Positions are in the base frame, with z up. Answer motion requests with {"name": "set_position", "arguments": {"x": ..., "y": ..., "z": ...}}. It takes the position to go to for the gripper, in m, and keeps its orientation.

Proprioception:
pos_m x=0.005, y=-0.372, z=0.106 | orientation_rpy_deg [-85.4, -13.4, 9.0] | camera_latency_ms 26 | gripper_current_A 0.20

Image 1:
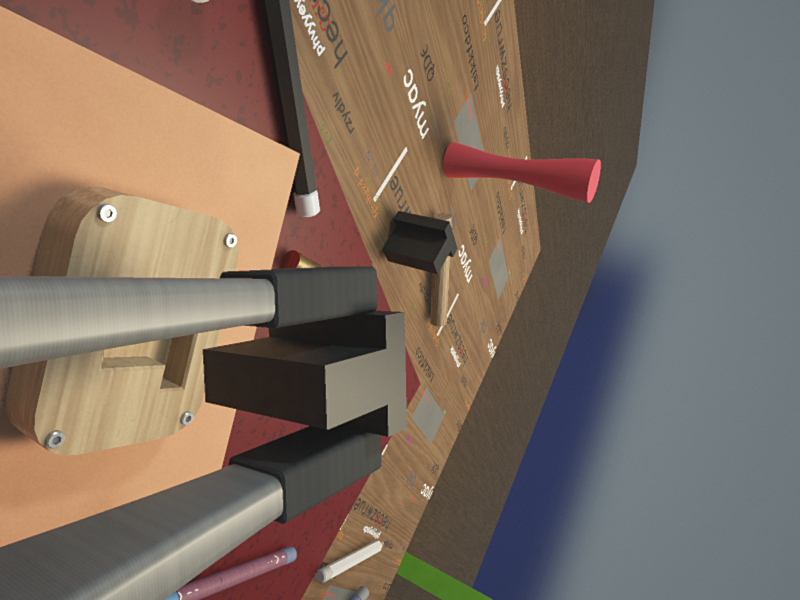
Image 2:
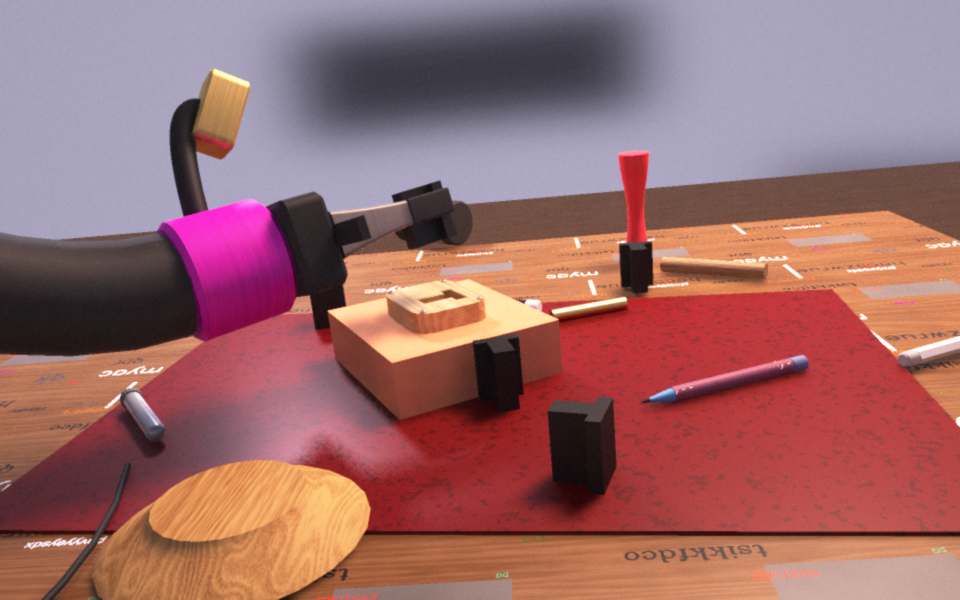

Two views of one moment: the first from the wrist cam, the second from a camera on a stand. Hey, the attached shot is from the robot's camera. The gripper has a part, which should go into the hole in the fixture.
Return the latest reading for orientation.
[-85.4, -13.4, 9.0]
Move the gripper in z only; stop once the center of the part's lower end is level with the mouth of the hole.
{"name": "set_position", "arguments": {"x": 0.005, "y": -0.372, "z": 0.071}}
